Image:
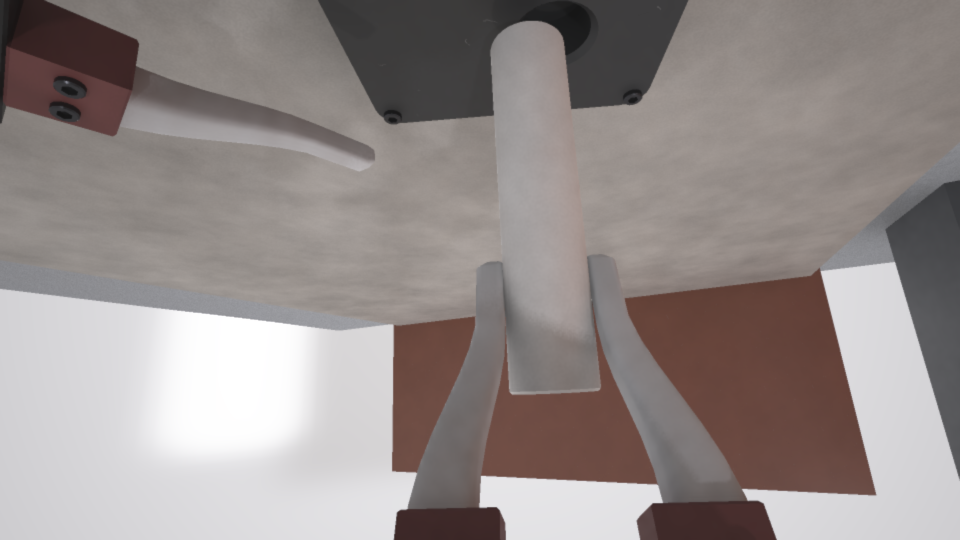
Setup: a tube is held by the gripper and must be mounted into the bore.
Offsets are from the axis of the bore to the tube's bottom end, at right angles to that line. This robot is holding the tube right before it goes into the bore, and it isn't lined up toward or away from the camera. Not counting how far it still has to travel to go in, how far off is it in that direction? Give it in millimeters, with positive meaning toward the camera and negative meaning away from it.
+8.8 mm
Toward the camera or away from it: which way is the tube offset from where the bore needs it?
Toward
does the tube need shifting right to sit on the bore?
yes
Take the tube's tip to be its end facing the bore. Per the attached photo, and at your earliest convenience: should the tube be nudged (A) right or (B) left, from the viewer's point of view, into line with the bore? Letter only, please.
A
